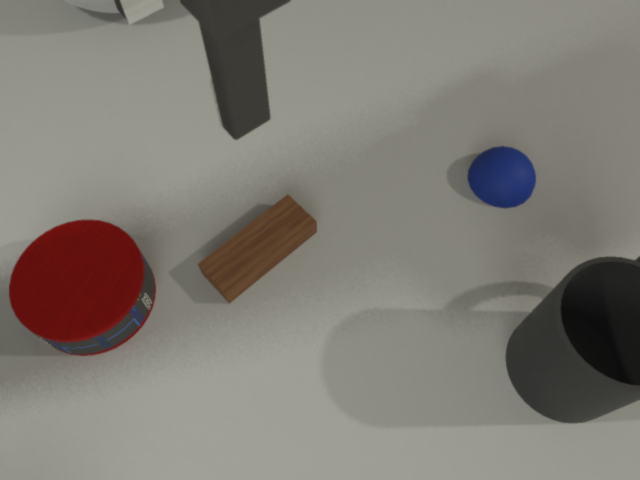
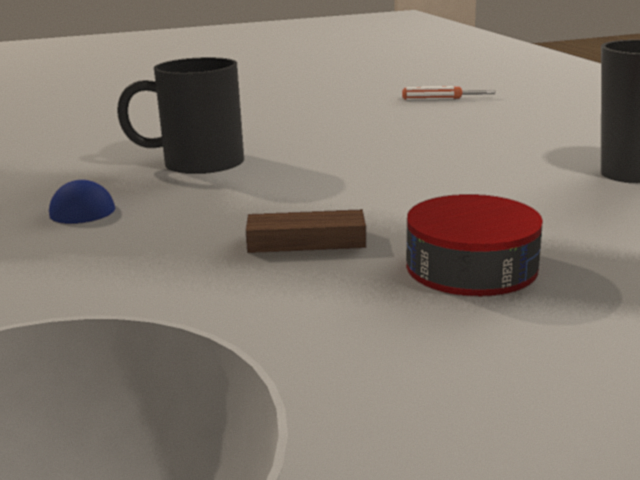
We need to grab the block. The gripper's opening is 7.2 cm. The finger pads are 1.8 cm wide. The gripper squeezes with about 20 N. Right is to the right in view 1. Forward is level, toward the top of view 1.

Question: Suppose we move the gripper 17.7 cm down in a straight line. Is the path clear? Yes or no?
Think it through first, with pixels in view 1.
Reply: Path of the gripper's tip: (190, 63) to (239, 246)
Height above the table: 19.3 cm to 1.7 cm
Nothing is in the way.
Answer: Yes
